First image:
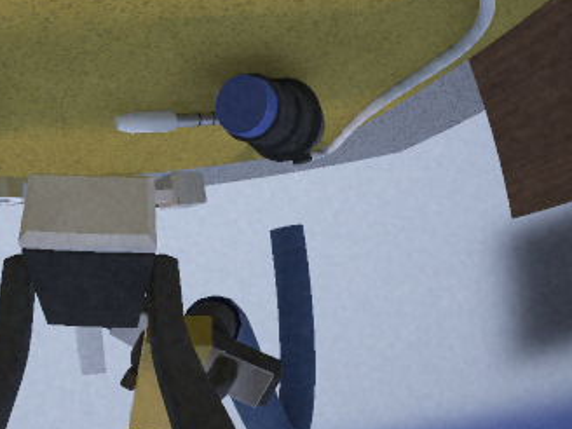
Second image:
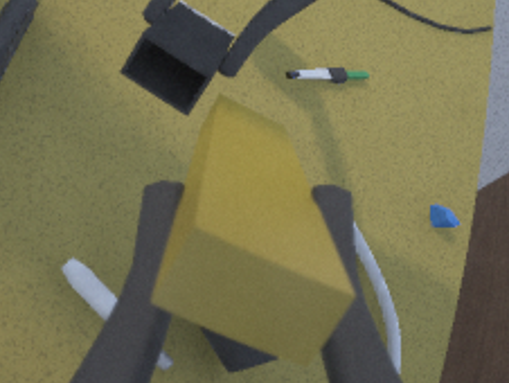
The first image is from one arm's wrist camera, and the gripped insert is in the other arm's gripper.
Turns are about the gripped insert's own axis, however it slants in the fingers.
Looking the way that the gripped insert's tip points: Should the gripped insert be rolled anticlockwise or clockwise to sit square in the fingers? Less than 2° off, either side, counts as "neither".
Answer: anticlockwise
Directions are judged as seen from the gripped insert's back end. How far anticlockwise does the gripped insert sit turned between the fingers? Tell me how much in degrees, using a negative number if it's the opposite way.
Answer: -26
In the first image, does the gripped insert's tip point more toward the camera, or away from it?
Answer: toward
